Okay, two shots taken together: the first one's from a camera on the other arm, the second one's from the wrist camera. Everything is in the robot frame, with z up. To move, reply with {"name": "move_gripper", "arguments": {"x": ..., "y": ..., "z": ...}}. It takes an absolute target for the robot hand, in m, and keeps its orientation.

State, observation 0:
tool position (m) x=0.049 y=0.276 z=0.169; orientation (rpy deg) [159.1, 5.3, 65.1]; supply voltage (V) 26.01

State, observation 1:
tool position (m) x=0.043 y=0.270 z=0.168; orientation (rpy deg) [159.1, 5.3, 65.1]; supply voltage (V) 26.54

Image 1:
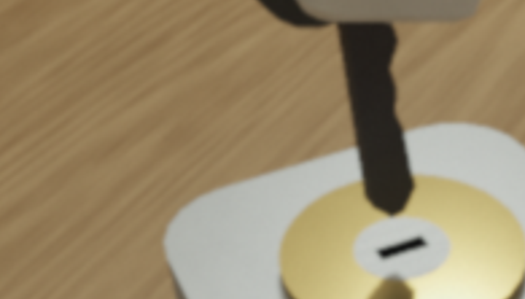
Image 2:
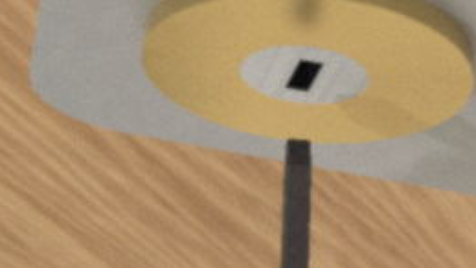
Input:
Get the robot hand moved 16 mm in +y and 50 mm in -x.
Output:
{"name": "move_gripper", "arguments": {"x": -0.007, "y": 0.286, "z": 0.168}}
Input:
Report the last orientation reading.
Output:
[159.1, 5.3, 65.1]
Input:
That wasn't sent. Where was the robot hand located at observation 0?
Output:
x=0.049 y=0.276 z=0.169
